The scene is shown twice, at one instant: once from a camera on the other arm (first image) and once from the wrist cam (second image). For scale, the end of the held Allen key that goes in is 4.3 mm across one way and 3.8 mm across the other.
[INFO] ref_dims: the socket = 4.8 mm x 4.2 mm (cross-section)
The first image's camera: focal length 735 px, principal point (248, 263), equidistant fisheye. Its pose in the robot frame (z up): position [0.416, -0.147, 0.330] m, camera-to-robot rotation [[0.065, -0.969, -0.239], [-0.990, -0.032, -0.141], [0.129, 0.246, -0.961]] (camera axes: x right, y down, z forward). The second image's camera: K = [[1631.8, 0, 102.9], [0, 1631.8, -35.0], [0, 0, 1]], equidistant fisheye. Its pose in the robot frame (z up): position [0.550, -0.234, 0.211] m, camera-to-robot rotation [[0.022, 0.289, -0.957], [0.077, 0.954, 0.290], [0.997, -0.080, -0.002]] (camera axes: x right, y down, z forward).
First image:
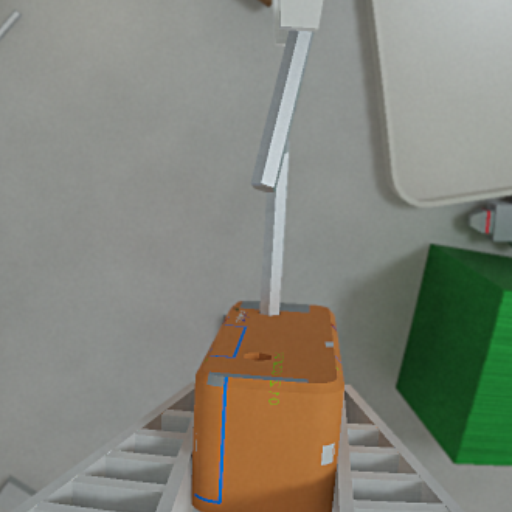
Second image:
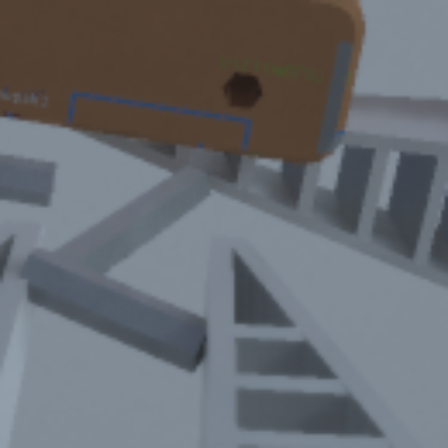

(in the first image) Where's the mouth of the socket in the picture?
(257, 356)
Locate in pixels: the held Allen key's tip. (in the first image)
(262, 188)
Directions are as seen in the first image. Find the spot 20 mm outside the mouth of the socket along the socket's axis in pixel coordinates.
(265, 227)
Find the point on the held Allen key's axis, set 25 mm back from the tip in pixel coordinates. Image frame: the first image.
(297, 47)
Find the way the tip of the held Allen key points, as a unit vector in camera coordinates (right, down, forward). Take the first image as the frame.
[-0.24, 0.96, -0.15]
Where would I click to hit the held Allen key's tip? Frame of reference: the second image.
(192, 185)
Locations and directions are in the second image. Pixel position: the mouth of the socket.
(242, 90)
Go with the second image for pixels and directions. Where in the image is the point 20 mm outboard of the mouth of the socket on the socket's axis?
(244, 161)
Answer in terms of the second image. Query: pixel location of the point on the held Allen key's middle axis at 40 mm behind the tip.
(41, 288)
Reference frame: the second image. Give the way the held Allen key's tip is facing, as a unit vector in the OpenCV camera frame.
[0.34, -0.08, 0.94]
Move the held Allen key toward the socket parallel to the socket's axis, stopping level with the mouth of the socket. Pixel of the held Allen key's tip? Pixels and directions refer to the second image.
(196, 92)
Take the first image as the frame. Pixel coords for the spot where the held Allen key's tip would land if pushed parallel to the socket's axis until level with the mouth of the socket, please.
(253, 347)
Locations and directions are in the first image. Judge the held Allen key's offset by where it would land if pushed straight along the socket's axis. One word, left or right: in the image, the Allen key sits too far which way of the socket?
left
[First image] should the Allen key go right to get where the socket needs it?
yes
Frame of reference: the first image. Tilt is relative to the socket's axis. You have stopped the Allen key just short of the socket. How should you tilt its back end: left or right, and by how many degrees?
Left, 10°
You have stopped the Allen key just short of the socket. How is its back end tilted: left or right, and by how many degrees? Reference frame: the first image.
Right, 10°
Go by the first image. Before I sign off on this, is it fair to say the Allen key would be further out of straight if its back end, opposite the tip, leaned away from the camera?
Yes
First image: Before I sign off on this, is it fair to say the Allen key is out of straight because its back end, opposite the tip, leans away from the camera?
Yes
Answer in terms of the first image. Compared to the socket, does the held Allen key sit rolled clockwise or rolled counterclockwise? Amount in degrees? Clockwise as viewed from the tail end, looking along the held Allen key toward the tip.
clockwise, 7°
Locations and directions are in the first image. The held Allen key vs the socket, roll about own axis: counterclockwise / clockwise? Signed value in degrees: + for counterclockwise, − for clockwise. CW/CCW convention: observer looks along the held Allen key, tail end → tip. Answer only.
-7
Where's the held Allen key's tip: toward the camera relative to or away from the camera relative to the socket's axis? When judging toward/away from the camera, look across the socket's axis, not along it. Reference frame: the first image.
away
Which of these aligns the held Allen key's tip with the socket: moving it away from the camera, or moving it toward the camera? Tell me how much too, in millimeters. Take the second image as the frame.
toward, 0.2 mm
